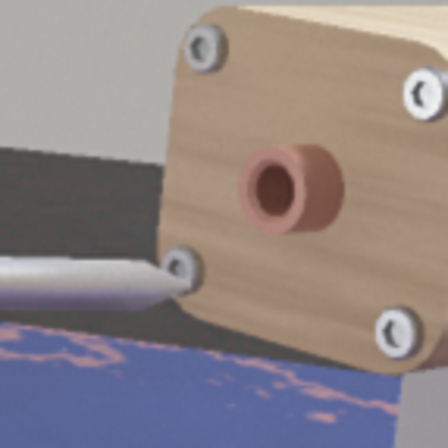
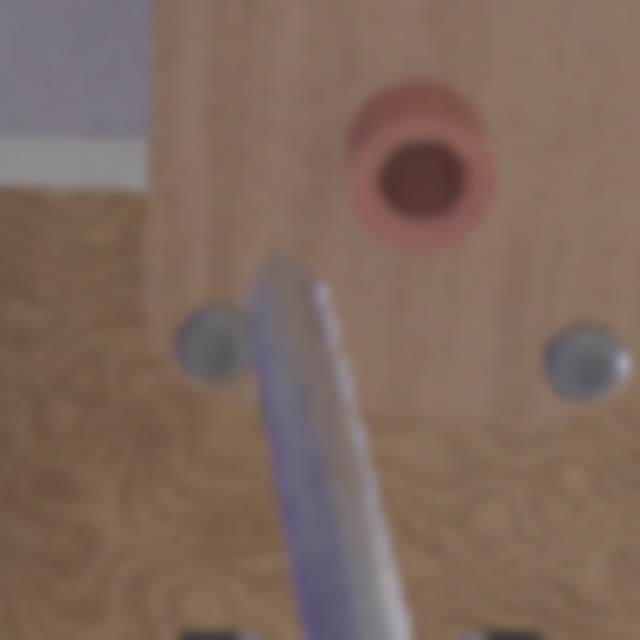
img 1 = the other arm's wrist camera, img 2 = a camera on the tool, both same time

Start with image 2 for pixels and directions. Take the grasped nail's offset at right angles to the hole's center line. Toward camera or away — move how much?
1.4 mm away from the camera.
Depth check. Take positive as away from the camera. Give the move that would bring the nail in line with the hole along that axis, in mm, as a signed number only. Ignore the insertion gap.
+1.4
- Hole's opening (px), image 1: (271, 190)
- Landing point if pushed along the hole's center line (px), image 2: (273, 177)
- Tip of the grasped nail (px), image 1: (188, 286)
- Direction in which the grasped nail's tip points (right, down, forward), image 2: [0.00, -0.55, 0.84]
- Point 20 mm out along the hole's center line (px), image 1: (148, 199)
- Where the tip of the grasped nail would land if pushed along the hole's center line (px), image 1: (261, 278)
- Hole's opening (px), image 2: (422, 185)
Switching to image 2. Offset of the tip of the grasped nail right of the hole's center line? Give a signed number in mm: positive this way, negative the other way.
-10.2
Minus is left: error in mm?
-10.2 mm
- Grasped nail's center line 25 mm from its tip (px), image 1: (26, 283)
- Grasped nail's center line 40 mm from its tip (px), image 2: (344, 580)
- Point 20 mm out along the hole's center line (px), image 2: (440, 315)
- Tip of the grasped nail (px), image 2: (274, 251)
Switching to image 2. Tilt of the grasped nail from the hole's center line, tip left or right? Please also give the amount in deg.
Left, 5 degrees
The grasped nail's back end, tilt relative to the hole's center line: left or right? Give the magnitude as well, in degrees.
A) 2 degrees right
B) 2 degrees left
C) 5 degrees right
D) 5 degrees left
C
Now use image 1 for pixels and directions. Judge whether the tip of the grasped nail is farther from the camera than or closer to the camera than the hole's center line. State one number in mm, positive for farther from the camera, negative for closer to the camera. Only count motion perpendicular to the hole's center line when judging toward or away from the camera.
2.8
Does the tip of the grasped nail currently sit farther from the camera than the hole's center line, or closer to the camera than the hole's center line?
Farther
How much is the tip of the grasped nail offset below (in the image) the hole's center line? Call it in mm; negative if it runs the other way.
9.9
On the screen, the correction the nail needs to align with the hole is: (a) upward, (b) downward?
(a) upward
